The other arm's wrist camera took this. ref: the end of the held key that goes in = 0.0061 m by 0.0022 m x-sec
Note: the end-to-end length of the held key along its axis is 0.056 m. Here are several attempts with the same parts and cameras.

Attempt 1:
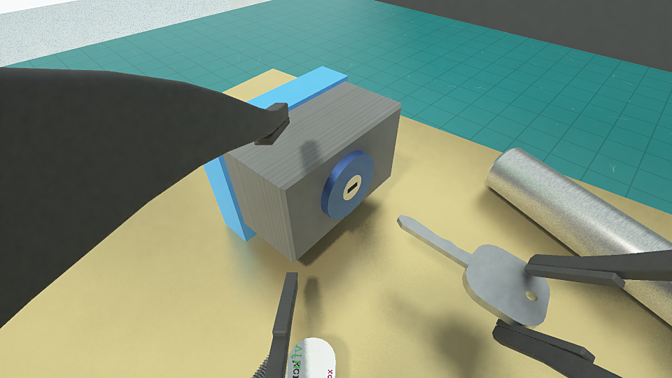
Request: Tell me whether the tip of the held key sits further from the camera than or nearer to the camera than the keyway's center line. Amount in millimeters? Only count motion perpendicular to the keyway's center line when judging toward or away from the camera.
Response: 1 mm further

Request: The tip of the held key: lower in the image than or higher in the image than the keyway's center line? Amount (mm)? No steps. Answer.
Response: 1 mm lower
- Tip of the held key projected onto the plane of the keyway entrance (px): (351, 190)
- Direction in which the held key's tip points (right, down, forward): [-0.80, -0.50, 0.34]
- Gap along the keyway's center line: 23 mm

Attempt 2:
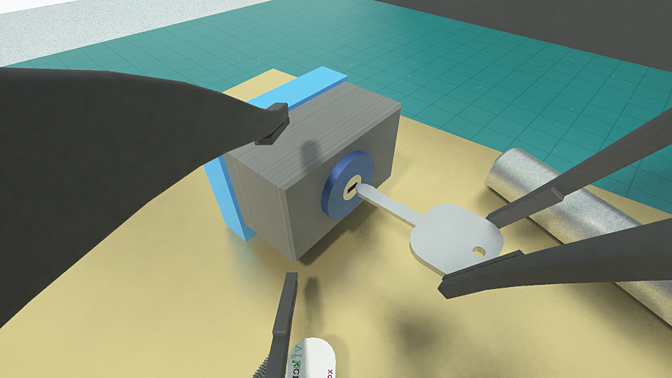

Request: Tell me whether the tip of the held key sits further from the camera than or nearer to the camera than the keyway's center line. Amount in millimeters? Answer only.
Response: 4 mm nearer

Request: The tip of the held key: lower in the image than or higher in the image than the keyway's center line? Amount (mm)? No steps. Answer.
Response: 1 mm higher
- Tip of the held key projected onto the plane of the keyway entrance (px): (350, 182)
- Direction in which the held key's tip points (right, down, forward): [-0.75, -0.44, 0.50]
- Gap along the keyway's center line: 3 mm

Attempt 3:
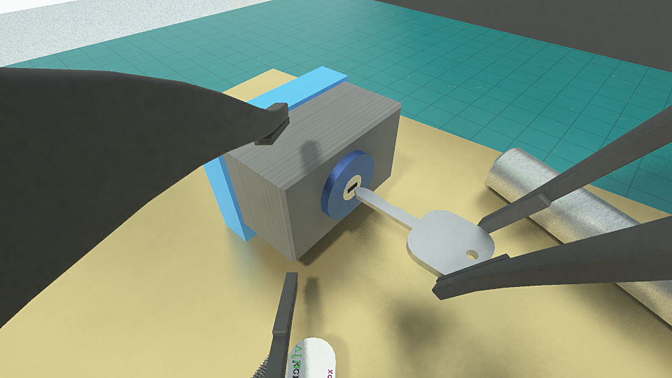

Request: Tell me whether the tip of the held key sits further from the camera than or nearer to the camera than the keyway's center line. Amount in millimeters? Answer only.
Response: 0 mm

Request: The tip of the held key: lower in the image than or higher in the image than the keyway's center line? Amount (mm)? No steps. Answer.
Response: 0 mm
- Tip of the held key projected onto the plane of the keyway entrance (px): (352, 187)
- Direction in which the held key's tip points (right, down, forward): [-0.76, -0.45, 0.47]
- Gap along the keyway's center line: 2 mm

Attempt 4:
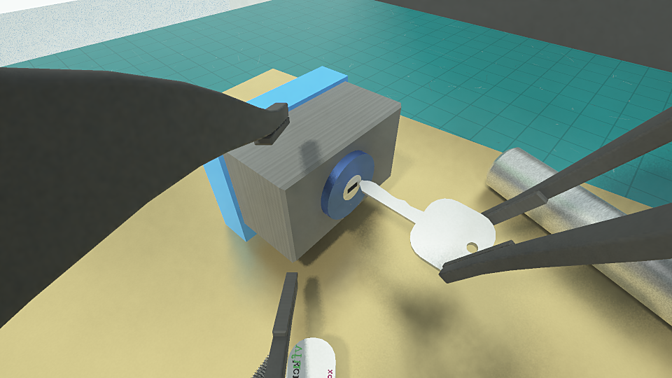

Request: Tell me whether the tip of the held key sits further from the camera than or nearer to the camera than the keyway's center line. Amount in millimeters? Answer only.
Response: 5 mm further

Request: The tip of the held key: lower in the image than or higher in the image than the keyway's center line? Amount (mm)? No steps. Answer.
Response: 4 mm higher
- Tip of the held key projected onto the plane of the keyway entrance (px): (360, 182)
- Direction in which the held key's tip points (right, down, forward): [-0.76, -0.48, 0.44]
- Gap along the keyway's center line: 0 mm

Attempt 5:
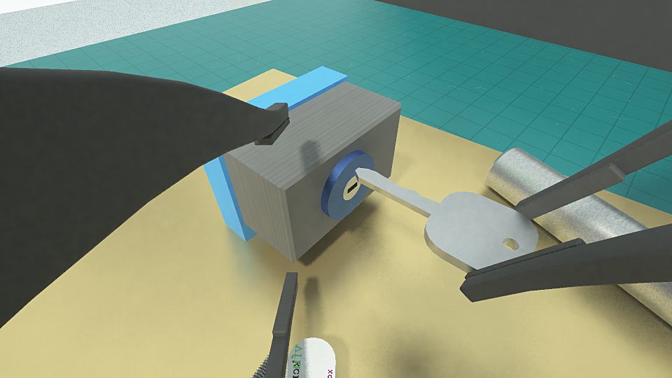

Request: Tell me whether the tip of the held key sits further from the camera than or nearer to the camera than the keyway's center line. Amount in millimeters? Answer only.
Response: 23 mm nearer

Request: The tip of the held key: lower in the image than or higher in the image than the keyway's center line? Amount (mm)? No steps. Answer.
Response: 6 mm higher

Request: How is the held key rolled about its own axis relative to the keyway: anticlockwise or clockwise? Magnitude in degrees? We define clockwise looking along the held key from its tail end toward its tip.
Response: 1° clockwise
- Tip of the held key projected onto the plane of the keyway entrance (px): (335, 159)
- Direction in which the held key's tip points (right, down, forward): [-0.77, -0.42, 0.47]
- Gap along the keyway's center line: 10 mm

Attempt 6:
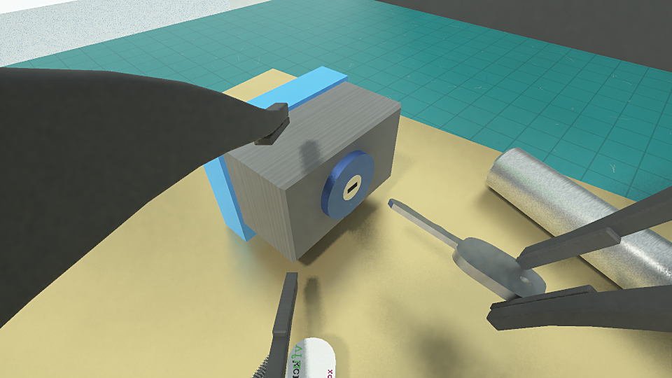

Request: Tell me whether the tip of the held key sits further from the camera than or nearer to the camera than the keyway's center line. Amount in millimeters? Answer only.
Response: 4 mm nearer

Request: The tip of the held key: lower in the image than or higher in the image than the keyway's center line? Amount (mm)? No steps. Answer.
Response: 3 mm higher
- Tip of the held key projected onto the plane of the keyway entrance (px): (352, 179)
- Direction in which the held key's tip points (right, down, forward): [-0.72, -0.48, 0.50]
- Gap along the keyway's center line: 19 mm

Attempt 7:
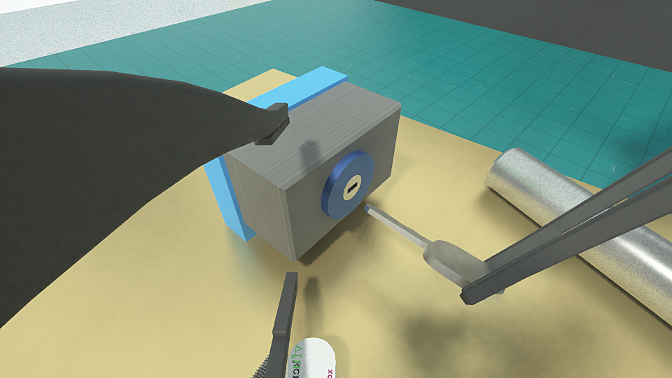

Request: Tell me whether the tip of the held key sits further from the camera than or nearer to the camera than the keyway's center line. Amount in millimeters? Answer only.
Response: 0 mm

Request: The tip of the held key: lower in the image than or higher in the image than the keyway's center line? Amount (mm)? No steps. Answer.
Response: 4 mm lower
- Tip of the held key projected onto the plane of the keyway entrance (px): (347, 195)
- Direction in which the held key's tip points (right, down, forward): [-0.74, -0.47, 0.48]
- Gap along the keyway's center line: 10 mm

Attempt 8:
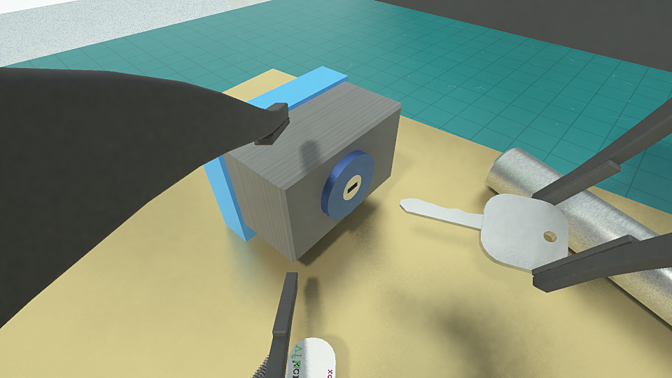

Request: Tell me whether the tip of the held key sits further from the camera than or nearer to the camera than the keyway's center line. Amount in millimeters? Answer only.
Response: 2 mm nearer

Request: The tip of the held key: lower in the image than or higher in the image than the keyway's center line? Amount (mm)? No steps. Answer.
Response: 4 mm higher
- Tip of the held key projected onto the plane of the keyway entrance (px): (356, 178)
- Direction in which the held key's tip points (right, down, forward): [-0.93, -0.22, 0.28]
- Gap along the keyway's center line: 22 mm
